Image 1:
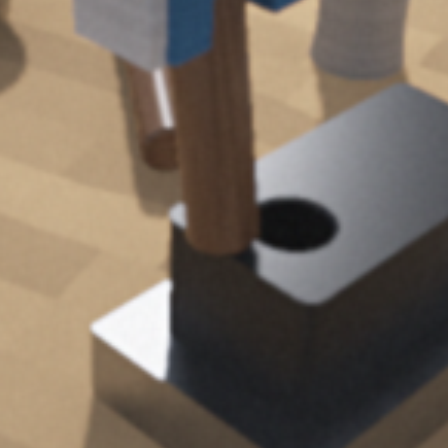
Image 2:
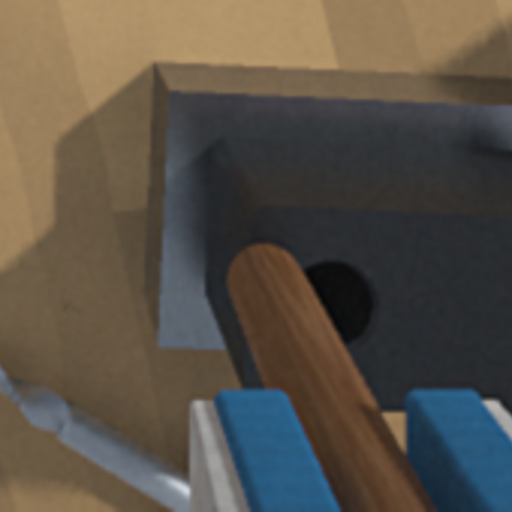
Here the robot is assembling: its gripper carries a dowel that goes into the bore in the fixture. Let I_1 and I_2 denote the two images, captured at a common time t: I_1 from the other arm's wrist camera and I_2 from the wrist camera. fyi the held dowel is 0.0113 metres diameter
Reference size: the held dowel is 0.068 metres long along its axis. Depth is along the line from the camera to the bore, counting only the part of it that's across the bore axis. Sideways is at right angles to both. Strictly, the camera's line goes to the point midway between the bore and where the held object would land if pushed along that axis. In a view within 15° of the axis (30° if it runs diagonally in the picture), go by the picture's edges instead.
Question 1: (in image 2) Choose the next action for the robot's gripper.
Tilt the dowel's tail end 6° away from the viewer, pivoting on its leading end. Move the dowel 7 mm to the right and 10 mm away from the viewer. Then slide it straight in.
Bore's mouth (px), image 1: (291, 223)
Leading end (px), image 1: (223, 236)
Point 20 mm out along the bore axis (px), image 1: (302, 115)
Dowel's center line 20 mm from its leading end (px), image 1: (214, 126)
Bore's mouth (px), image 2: (331, 308)
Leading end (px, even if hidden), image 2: (263, 279)
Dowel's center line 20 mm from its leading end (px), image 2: (302, 361)
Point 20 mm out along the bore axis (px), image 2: (394, 409)
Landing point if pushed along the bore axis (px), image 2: (262, 276)
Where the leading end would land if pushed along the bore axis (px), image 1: (223, 239)
